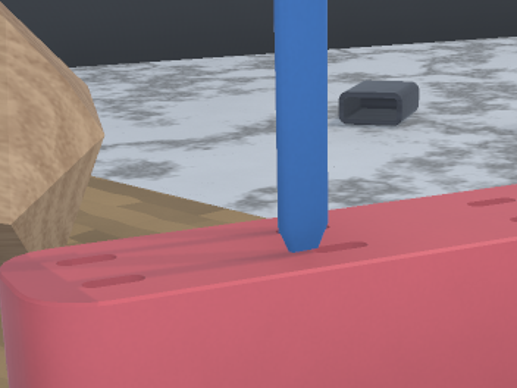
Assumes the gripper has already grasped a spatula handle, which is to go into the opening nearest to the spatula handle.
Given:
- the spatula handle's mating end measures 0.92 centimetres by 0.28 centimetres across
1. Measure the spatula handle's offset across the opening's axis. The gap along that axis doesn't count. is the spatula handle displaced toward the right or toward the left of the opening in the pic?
toward the left
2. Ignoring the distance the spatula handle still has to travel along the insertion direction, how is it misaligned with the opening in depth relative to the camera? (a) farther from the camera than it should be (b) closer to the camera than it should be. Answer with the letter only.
b
